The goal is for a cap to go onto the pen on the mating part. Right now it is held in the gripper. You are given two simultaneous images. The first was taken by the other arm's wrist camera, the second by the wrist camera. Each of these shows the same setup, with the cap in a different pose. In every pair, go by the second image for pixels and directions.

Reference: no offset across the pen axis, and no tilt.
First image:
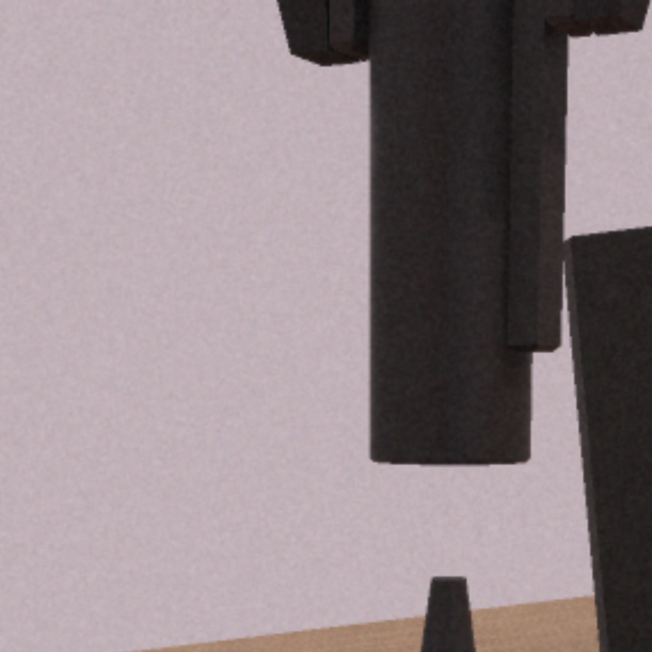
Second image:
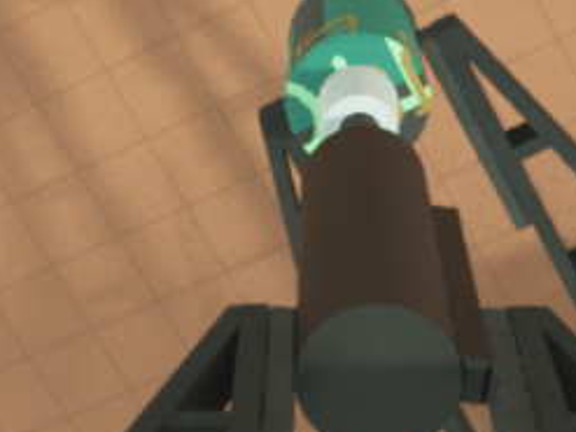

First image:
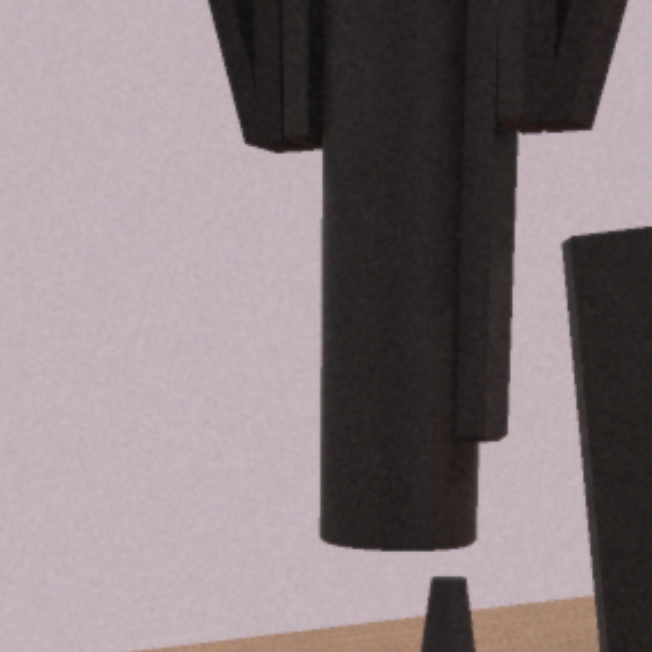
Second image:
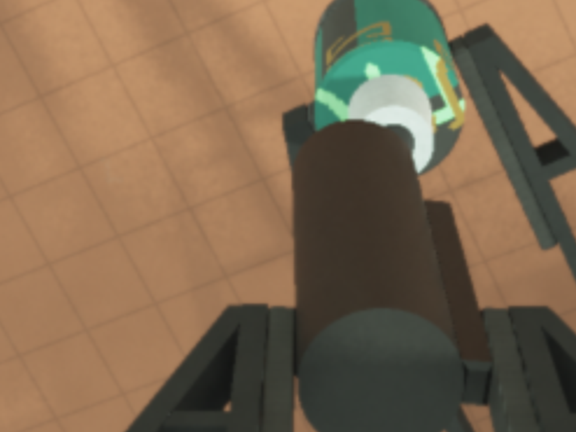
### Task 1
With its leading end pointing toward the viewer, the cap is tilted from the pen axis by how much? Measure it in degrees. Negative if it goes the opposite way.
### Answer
+1.5
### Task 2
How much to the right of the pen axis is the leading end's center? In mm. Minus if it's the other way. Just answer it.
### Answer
-4.4
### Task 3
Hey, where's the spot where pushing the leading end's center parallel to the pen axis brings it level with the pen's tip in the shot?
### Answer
(353, 167)
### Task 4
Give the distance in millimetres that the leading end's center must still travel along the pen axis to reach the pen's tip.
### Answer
2.8 mm

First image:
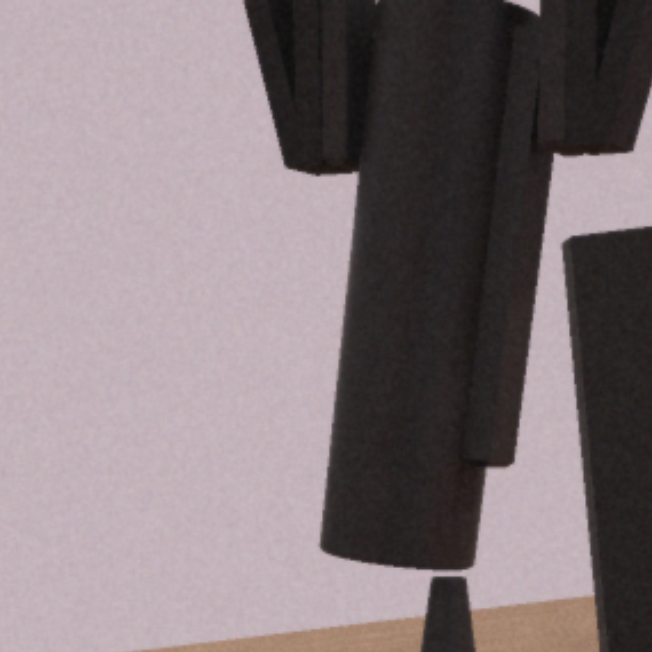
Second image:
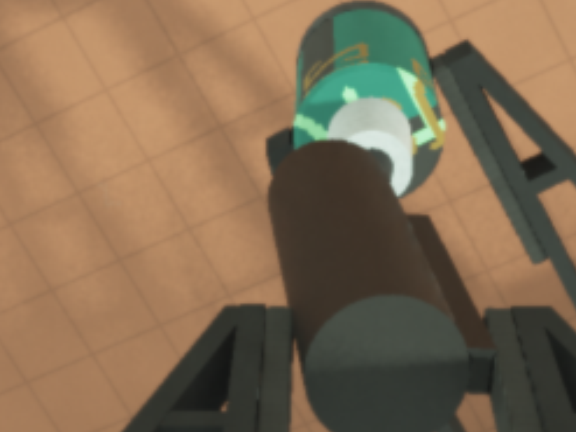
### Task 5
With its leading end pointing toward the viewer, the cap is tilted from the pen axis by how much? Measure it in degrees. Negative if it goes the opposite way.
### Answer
-2.5
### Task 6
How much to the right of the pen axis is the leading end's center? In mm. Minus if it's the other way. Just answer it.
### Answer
-4.6
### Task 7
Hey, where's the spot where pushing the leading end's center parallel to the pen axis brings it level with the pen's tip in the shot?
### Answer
(329, 192)
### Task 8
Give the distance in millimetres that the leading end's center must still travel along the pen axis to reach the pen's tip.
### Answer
1.4 mm

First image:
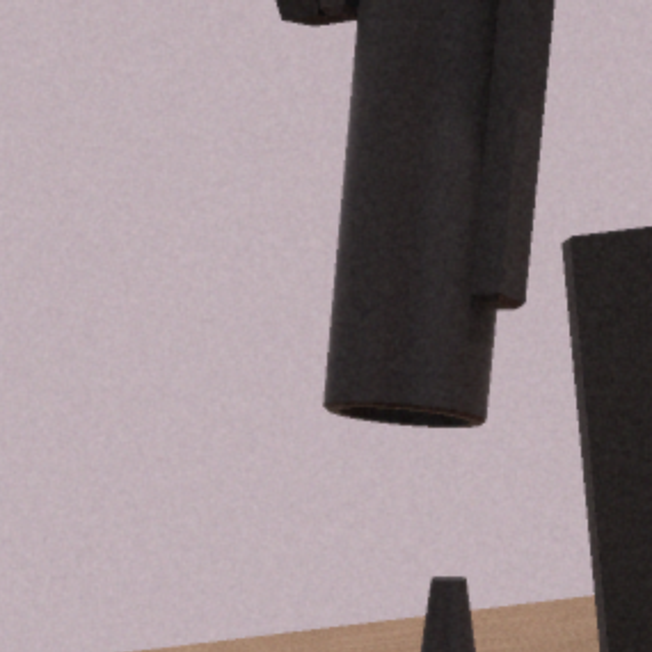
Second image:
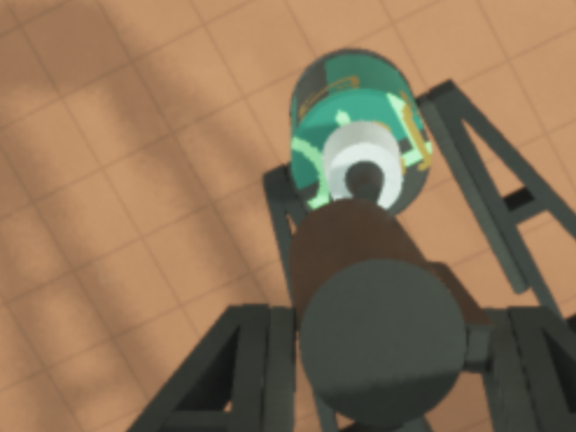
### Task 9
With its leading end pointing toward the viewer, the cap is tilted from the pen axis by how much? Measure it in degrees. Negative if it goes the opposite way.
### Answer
-8.4
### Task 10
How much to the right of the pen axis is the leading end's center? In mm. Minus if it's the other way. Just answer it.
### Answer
-2.8
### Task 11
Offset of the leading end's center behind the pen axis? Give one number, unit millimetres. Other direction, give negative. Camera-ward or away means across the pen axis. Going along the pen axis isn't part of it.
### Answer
+2.9
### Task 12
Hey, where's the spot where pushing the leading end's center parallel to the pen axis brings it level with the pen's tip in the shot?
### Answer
(345, 223)
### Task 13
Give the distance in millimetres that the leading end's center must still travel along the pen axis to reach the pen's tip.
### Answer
12.7 mm

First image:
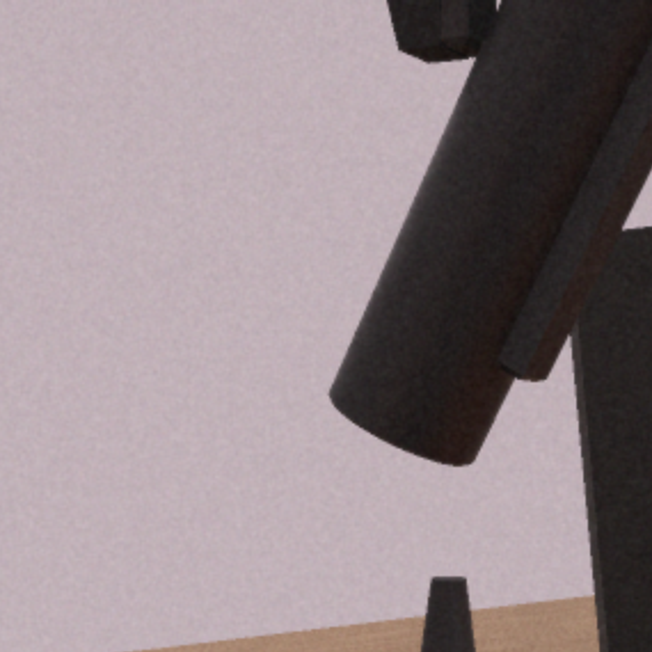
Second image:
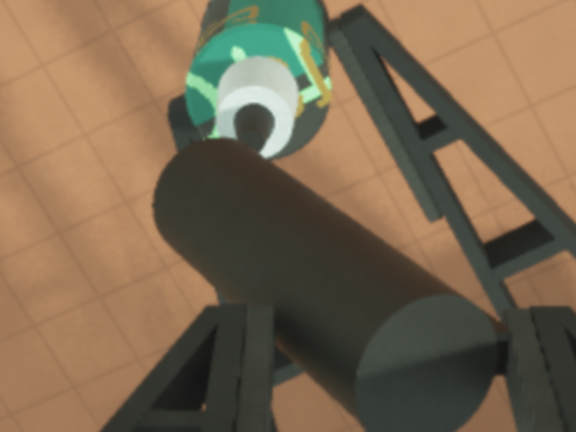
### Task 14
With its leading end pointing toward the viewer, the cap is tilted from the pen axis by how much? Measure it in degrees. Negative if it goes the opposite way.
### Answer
-5.2
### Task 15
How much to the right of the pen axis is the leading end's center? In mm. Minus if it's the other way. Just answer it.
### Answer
-3.3
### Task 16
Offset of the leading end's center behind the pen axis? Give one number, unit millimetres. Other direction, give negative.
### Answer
+2.1
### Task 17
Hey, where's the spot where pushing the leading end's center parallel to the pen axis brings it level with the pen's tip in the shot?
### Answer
(218, 156)
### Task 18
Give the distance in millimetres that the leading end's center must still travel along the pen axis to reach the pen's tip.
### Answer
11.7 mm
